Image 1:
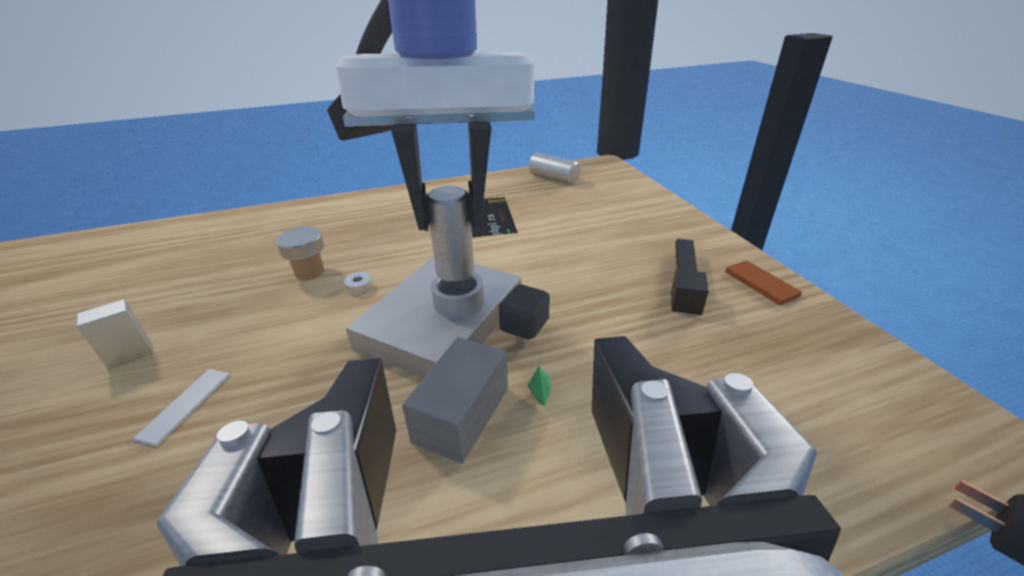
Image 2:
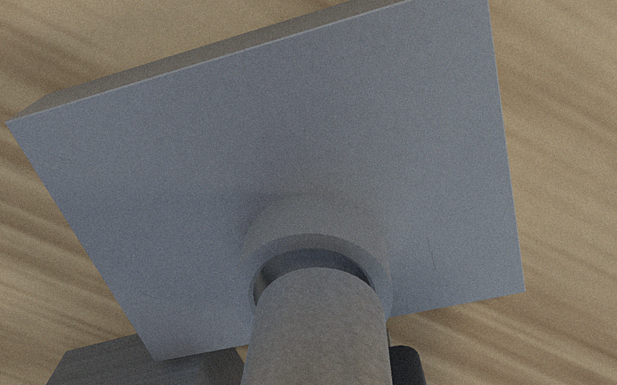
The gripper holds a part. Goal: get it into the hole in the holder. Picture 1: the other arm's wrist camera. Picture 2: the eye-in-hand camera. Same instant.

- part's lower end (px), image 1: [455, 272]
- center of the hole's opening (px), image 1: [456, 283]
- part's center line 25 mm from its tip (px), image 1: [452, 241]
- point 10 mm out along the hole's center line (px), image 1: [455, 271]
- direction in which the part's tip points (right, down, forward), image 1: [0.02, 0.82, 0.57]
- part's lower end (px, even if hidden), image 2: [319, 312]
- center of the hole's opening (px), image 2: [312, 300]
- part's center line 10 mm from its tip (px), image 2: [318, 347]
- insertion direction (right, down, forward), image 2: [0.05, -0.49, 0.87]
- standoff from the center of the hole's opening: 6.8 mm
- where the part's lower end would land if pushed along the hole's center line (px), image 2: [320, 290]
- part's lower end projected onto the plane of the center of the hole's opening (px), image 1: [456, 280]
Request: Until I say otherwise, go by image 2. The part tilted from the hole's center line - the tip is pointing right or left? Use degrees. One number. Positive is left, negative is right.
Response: 0
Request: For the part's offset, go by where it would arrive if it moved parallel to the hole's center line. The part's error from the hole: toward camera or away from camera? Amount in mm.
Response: Toward camera, 2.9 mm.
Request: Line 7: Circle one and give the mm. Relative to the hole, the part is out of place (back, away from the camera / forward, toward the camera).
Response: Forward, toward the camera, 2.9 mm
